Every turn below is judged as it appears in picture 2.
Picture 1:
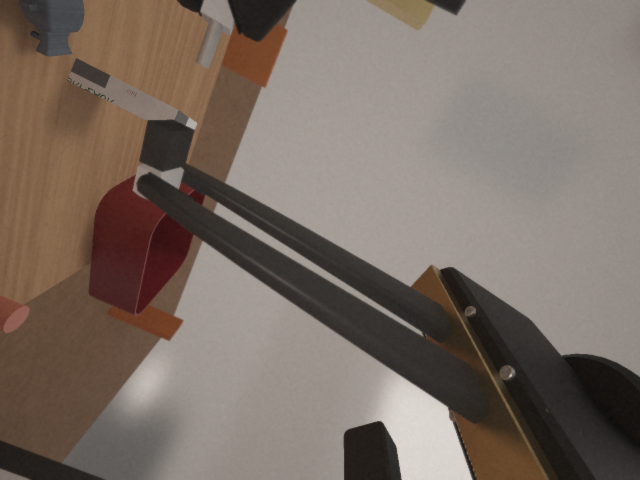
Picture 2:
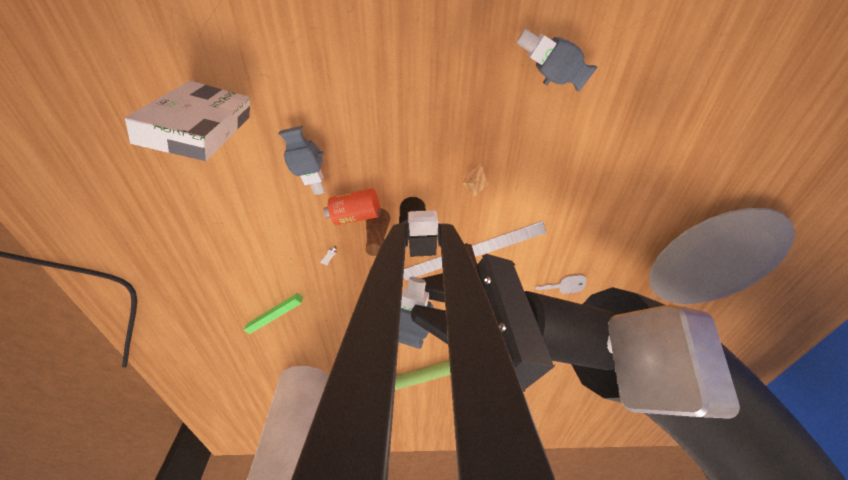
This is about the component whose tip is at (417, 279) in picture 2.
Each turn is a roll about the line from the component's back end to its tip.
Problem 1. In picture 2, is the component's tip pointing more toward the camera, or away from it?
toward
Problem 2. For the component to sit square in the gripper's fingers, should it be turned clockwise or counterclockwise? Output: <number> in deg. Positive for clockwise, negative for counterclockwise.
-22.1
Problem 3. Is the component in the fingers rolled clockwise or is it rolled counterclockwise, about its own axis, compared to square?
clockwise
